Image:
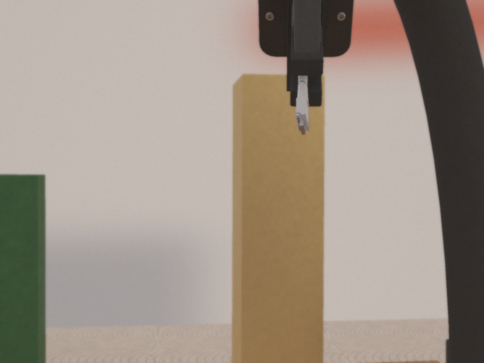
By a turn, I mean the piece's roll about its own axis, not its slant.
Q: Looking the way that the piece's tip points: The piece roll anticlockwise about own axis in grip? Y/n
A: no
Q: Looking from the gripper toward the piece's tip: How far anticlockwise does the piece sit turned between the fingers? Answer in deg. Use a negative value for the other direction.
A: -11.7
